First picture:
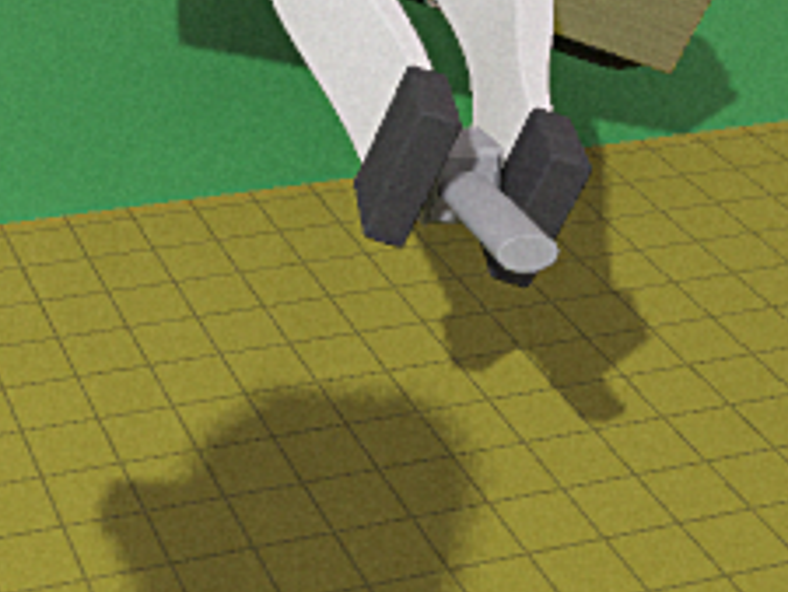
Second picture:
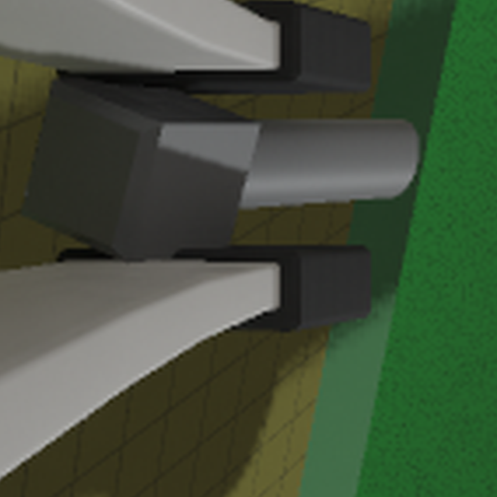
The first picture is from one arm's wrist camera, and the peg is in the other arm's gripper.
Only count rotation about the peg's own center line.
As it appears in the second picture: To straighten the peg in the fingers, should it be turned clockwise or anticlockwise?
Anticlockwise

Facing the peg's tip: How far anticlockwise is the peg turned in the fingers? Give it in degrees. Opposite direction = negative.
19

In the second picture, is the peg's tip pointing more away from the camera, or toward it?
Away

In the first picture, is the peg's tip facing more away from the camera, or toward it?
Toward
